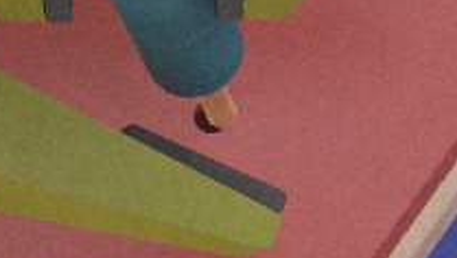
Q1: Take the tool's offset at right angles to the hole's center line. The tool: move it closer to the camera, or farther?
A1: Farther

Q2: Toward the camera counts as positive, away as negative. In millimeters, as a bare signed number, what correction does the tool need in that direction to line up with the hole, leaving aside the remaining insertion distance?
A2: -5.4

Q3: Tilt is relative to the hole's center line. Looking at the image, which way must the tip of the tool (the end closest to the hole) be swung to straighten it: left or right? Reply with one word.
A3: left

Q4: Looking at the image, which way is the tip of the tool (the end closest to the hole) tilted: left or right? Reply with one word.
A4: right

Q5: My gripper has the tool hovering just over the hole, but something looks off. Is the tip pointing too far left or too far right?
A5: Too far right.

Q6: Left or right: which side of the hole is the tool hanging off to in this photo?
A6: right

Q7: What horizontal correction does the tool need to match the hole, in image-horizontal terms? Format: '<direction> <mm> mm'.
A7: left 1.8 mm

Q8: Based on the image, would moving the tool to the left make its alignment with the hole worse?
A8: No
